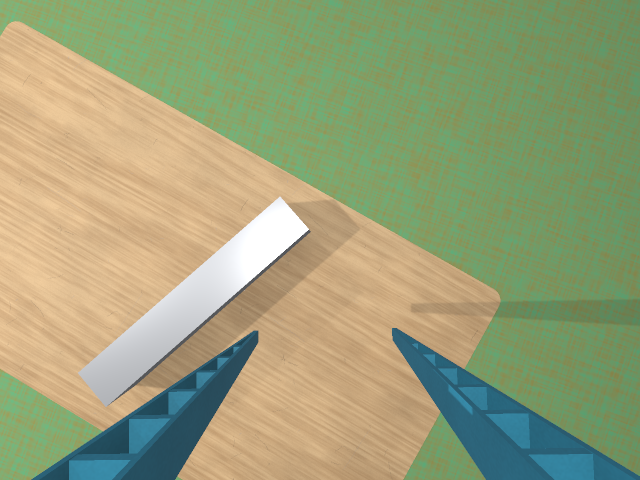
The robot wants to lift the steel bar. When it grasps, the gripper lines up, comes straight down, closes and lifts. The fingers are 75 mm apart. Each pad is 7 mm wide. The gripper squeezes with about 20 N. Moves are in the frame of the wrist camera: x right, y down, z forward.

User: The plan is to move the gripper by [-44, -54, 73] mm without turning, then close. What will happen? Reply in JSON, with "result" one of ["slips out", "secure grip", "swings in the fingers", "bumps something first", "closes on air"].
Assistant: {"result": "swings in the fingers"}
